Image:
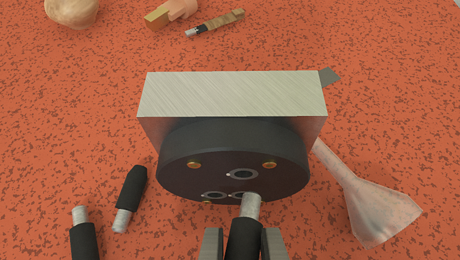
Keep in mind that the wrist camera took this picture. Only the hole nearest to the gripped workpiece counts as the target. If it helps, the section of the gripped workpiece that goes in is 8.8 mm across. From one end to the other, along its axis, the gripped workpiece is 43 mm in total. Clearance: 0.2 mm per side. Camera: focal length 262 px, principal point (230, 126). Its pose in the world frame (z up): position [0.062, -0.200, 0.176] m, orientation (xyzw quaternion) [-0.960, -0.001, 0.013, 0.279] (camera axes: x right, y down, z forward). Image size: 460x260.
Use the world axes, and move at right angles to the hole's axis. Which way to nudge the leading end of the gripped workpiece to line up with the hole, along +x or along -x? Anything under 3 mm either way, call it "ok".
-x
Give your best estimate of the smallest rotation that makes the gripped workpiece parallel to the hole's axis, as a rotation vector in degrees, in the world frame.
[6, 0, 11]
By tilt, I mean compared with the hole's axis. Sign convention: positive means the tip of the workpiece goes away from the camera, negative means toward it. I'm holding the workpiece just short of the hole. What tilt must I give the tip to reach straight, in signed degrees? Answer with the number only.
-7
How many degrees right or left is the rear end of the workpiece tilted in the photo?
11° left.
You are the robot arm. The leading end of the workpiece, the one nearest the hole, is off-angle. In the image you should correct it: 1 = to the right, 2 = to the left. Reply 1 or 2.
2
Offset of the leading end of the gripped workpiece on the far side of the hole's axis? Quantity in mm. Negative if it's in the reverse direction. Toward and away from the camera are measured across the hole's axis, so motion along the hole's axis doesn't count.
0.6
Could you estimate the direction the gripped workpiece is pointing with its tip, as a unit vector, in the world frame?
[0.19, 0.97, -0.11]
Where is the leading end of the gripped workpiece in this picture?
(252, 194)
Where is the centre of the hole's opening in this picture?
(243, 174)
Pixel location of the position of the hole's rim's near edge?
(243, 170)
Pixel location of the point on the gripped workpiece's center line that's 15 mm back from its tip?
(247, 225)
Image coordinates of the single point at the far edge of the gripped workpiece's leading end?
(252, 196)
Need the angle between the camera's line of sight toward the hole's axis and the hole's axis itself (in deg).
68
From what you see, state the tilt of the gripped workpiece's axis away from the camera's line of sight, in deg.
65
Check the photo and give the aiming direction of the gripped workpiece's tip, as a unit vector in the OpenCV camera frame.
[0.21, -0.77, 0.61]
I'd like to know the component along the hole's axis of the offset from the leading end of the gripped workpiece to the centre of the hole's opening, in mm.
9.8
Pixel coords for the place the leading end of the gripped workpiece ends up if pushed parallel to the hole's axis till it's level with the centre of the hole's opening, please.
(251, 174)
